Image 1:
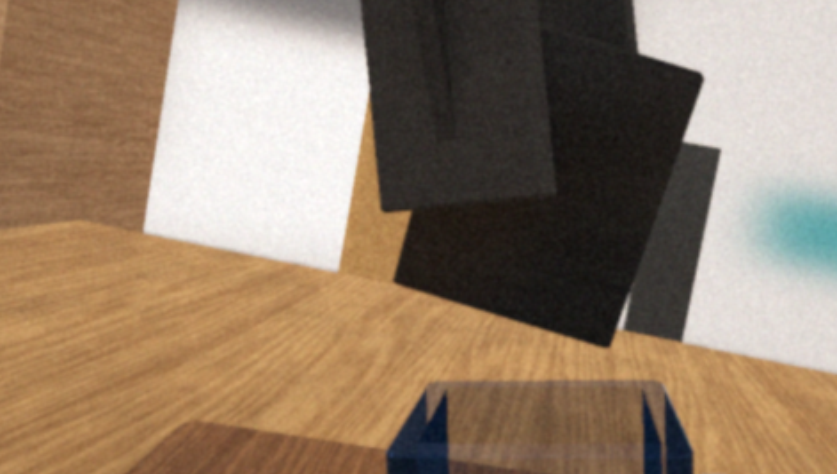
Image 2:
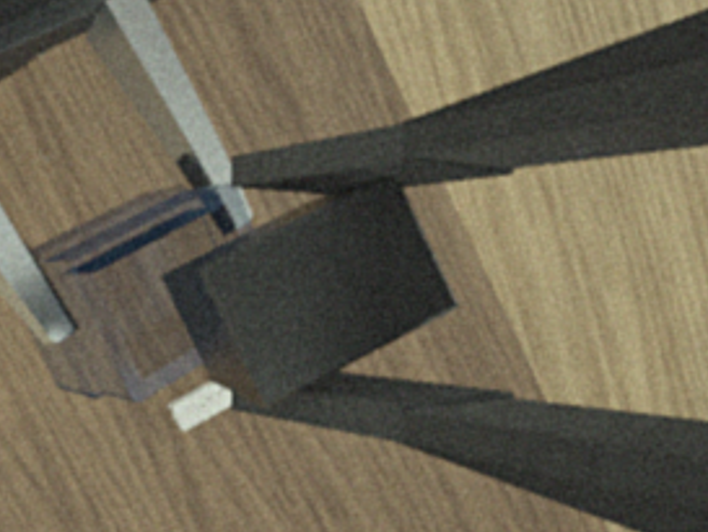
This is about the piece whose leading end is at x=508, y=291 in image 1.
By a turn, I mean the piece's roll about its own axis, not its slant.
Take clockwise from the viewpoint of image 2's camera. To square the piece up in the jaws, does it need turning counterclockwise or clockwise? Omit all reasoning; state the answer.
Clockwise
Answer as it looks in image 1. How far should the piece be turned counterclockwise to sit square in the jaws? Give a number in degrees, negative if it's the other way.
-26.3
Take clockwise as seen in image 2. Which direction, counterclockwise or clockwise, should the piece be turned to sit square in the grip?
Clockwise
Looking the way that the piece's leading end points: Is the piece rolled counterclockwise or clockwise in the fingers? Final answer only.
Counterclockwise
